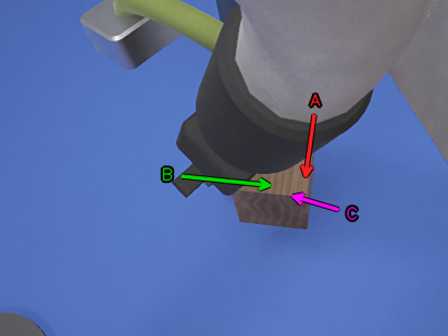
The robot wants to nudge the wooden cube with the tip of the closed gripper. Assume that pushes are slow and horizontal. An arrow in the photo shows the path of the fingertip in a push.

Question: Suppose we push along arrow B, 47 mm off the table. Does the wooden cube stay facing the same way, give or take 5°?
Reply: No
